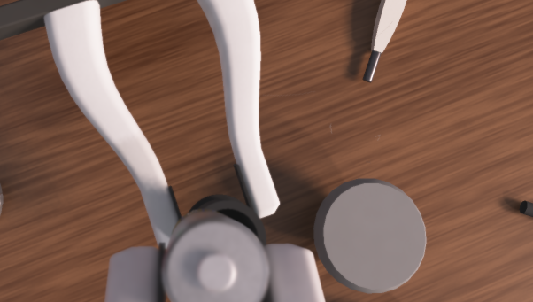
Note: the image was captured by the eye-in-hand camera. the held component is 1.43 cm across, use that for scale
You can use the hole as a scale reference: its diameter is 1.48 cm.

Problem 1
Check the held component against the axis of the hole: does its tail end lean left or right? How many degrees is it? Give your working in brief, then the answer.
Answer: Tip at (203, 242)
50 mm back along its center line: (215, 271)
If it were straight, that would be at (215, 271)
The difference has a component of 0.1 px left
At about 7.46 px/mm, that's 0.1 / 7.46 = 0.0 mm
Its tail end leans asin(0.0 / 50) = 0° that way
Answer: 0°
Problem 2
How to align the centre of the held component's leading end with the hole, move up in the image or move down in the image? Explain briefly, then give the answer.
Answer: Tip at (203, 242), hole at (228, 239)
Gap along the axis ≈ 17.8 mm
Pushed straight in, it lands at (201, 237)
Its miss has a component of 2.6 px up in the image
Scale that way ≈ 4.25 px/mm
Offset = 2.6 / 4.25 = 0.6 mm
Answer: down
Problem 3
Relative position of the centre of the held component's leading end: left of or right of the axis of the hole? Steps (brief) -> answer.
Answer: Tip at (203, 242), hole at (228, 239)
Gap along the axis ≈ 17.8 mm
Pushed straight in, it lands at (201, 237)
Its miss has a component of 26.5 px left
Scale that way ≈ 4.13 px/mm
Offset = 26.5 / 4.13 = 6.4 mm
Answer: left
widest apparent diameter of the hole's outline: 63 px
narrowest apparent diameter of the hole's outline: 60 px
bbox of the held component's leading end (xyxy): [170, 208, 237, 277]
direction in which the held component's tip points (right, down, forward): [-0.01, 0.18, 0.98]
